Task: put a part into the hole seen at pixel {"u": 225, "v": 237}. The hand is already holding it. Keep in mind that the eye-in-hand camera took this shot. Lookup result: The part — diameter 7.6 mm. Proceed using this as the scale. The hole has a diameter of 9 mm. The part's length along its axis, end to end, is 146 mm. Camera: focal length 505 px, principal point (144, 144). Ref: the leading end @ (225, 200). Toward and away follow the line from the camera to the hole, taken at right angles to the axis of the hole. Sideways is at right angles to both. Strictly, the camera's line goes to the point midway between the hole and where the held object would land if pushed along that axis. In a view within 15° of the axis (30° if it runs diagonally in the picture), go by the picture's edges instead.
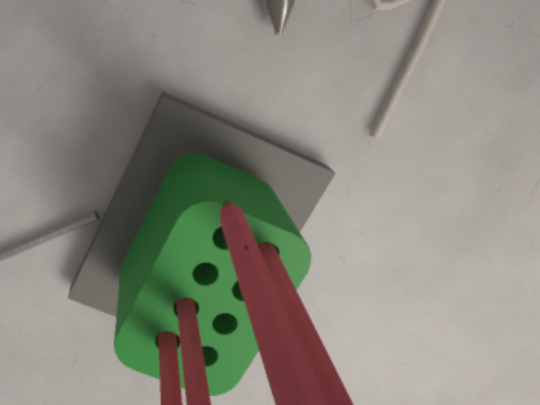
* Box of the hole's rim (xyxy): [212, 225, 239, 249]
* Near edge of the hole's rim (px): (221, 226)
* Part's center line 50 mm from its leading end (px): (253, 276)
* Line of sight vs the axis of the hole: 29°
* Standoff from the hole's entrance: 2 mm
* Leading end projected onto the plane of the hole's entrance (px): (224, 198)
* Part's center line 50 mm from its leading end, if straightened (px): (258, 287)
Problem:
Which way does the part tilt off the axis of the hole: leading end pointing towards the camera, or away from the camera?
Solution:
Away
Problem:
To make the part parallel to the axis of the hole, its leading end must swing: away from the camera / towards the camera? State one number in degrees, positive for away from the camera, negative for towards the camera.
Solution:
-4
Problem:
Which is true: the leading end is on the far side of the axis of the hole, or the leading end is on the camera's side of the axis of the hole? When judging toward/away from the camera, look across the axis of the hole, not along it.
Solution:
Camera's side
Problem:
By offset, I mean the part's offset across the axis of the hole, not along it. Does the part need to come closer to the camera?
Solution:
No.
